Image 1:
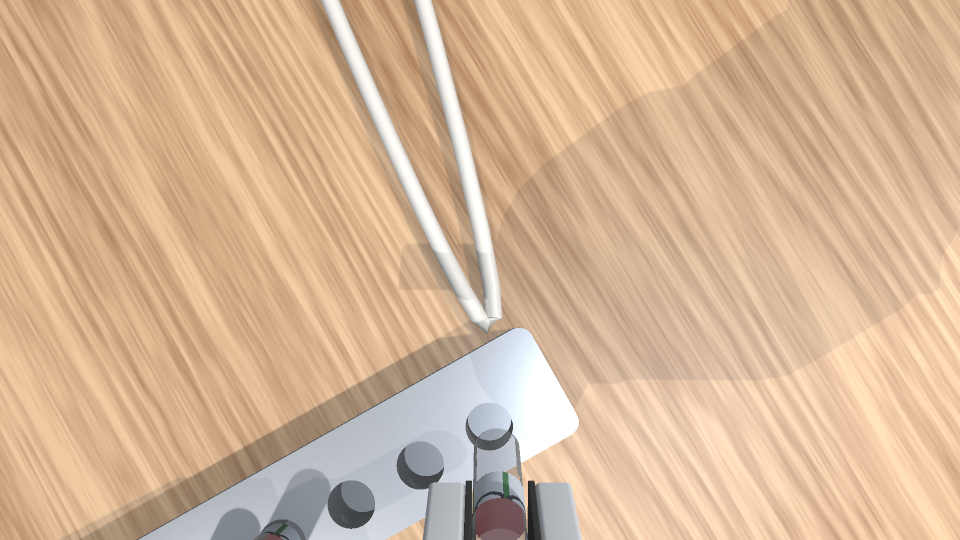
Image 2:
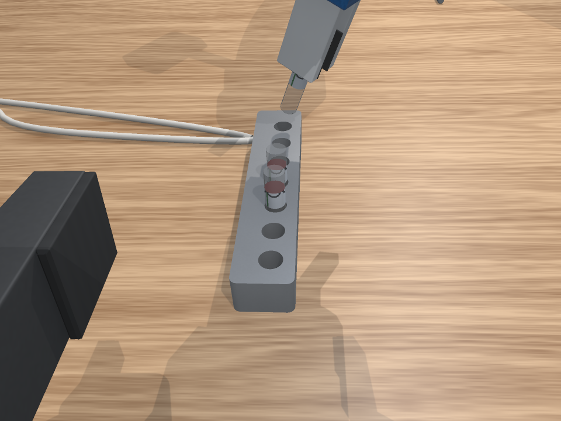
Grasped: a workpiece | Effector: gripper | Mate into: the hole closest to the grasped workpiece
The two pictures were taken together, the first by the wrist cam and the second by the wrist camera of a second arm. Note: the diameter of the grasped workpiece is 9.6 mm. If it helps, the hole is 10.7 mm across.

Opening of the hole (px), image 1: (489, 426)
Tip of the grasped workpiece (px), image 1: (496, 446)
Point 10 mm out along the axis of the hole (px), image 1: (489, 432)
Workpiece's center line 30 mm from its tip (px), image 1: (499, 529)
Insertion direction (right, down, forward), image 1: [0.01, 0.07, 1.00]
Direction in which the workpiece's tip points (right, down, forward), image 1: [0.00, -0.28, 0.96]
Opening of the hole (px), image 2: (282, 126)
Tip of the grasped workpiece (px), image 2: (288, 109)
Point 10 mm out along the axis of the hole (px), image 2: (282, 111)
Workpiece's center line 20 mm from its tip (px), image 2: (298, 81)
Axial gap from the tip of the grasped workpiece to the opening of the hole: 11.3 mm
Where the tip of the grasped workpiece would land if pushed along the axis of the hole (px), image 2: (288, 126)
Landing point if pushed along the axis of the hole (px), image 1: (496, 439)

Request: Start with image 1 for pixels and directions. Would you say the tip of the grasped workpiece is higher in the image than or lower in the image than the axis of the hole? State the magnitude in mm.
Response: Lower, 2.9 mm

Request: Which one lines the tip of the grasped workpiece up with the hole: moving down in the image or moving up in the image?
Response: Up

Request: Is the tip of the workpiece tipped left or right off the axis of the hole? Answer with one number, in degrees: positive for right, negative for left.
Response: -1

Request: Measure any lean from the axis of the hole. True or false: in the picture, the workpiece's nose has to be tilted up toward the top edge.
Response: False

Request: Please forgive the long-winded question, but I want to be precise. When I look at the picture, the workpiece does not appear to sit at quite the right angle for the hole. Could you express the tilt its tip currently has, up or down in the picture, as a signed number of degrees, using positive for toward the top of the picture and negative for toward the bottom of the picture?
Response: +20°

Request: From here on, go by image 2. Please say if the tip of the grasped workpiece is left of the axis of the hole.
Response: No
